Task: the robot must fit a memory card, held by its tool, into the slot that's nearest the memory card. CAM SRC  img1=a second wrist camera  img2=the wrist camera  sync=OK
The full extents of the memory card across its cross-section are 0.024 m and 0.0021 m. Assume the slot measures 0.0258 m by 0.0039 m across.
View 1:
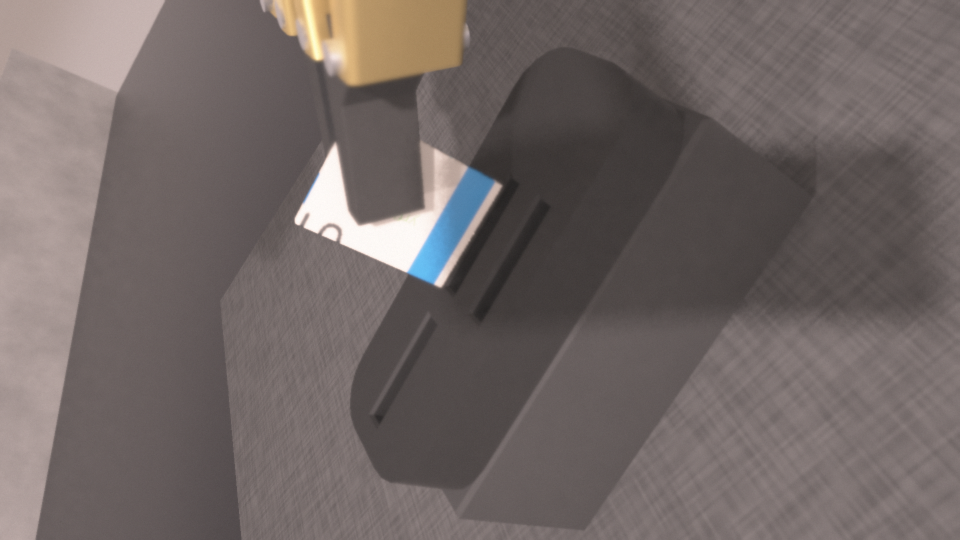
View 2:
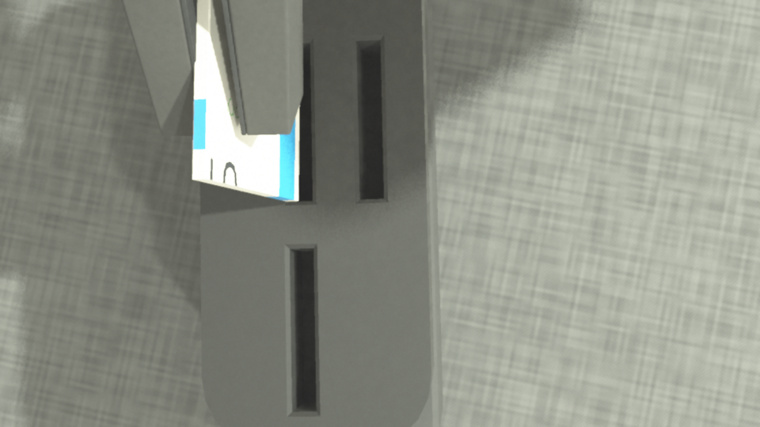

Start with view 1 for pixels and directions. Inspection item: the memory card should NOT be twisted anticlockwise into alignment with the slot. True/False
False
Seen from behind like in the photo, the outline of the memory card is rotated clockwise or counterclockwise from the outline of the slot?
clockwise
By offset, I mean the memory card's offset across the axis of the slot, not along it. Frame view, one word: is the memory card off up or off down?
down
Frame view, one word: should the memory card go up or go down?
up
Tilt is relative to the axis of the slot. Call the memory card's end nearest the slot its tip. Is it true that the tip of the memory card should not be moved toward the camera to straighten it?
Yes
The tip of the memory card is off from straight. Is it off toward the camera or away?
toward
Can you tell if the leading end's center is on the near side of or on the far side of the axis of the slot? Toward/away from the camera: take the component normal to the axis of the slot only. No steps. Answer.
far side
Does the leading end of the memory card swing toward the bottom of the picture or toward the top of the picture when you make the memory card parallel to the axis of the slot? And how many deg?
3 degrees up
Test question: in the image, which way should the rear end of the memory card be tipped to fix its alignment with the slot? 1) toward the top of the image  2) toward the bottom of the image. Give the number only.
2
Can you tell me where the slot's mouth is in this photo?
[480, 235]
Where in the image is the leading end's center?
[470, 236]
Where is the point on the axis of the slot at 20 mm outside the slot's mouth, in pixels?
[399, 200]
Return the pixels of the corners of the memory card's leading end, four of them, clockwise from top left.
[499, 183], [502, 186], [441, 287], [439, 283]
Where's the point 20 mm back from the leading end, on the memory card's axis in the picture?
[382, 193]
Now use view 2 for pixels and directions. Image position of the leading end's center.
[293, 126]
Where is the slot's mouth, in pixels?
[298, 121]
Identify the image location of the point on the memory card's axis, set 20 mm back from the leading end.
[240, 102]
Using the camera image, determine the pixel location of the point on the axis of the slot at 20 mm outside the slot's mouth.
[274, 96]
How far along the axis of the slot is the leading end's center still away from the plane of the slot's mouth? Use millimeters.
1.8 mm
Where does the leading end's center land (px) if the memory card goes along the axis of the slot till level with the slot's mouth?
[295, 128]
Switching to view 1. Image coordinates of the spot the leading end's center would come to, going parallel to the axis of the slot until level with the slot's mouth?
[476, 238]
